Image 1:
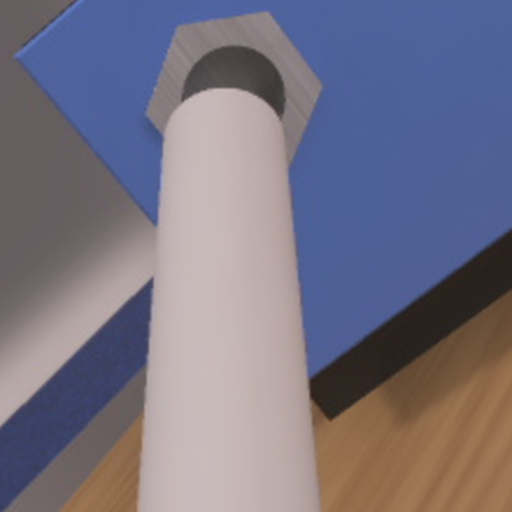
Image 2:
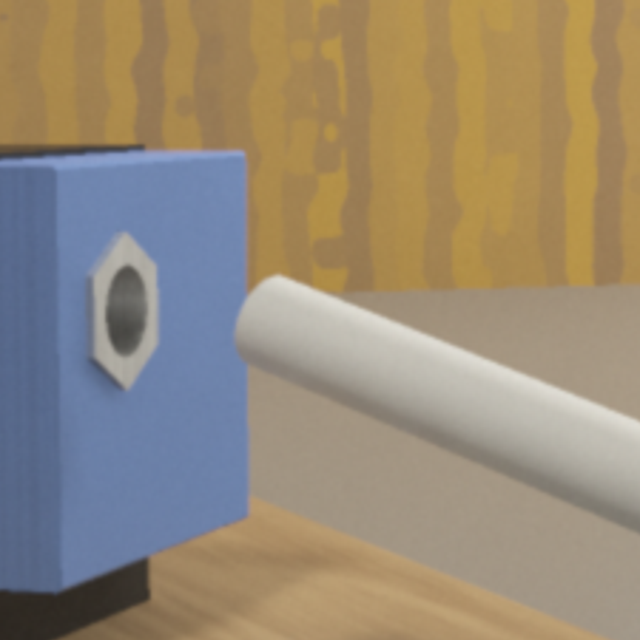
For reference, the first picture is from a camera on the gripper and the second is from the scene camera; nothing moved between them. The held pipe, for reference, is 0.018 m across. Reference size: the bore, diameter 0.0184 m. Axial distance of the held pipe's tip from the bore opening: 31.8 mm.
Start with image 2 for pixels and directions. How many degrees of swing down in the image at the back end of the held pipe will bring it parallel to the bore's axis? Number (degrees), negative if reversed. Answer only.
-17.3
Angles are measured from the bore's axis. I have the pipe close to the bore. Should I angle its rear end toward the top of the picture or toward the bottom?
Top
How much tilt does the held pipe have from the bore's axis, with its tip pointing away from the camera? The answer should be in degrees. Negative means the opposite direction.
13.7
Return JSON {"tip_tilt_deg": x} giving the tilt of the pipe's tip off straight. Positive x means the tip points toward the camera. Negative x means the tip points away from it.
{"tip_tilt_deg": -13.7}
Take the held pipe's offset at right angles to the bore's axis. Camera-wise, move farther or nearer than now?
Farther
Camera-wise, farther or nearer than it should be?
Nearer
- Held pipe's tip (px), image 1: (224, 143)
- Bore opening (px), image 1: (233, 99)
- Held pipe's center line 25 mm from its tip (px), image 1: (225, 240)
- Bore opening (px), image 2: (126, 311)
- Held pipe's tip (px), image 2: (266, 320)
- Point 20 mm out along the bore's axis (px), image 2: (219, 313)
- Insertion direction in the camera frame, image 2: [-0.94, 0.00, 0.33]
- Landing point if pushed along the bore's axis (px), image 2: (116, 317)
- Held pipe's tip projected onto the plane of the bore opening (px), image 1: (217, 119)
